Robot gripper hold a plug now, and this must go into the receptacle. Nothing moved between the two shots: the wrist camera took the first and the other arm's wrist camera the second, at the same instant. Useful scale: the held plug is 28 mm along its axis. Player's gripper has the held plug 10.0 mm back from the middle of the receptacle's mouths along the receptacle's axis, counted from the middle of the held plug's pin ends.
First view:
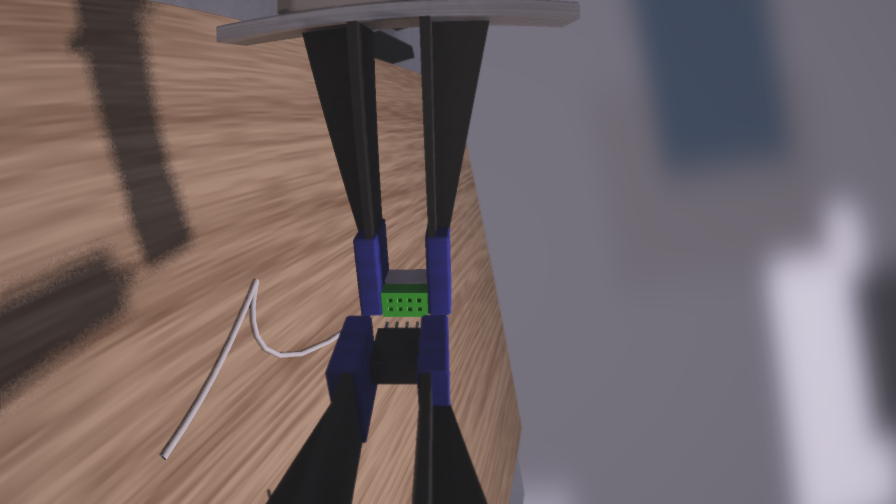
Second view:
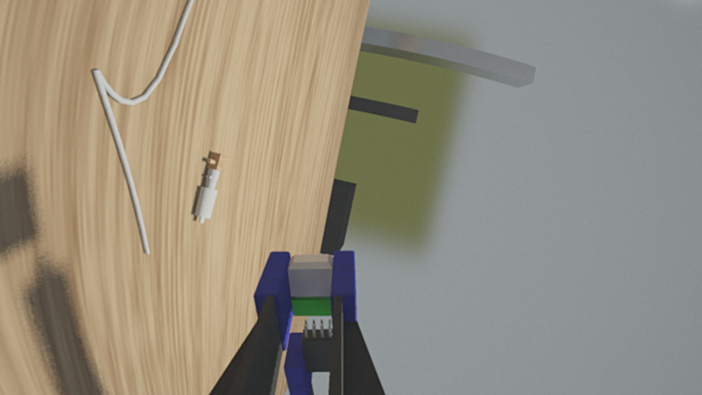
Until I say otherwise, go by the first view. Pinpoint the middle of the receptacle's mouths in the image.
[404, 305]
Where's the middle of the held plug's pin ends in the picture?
[402, 327]
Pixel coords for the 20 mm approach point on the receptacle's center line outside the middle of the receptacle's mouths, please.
[398, 333]
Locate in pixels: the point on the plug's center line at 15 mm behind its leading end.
[399, 350]
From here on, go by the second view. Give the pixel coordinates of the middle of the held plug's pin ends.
[317, 322]
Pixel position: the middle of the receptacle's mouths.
[315, 309]
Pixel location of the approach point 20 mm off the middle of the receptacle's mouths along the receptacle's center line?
[318, 344]
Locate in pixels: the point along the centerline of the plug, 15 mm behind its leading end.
[320, 347]
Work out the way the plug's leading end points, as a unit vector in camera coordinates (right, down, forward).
[-0.04, -0.94, -0.35]
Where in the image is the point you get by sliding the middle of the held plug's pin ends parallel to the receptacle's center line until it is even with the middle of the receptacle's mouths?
[315, 303]
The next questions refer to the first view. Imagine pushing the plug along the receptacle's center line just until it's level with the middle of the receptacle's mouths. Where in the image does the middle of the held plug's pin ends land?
[405, 313]
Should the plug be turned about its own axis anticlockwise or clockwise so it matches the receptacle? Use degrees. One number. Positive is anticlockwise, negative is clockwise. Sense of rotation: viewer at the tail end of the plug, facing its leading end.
0.0
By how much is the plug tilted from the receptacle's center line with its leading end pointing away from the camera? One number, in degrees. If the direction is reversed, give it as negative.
0.3
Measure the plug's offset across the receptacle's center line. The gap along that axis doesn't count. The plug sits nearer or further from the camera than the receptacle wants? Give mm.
Further, 3 mm.
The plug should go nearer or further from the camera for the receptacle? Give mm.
Nearer, 3 mm.
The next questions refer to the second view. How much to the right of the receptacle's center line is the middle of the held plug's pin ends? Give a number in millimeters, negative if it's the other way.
0
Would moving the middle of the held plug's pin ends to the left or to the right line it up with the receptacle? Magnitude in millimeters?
0 mm
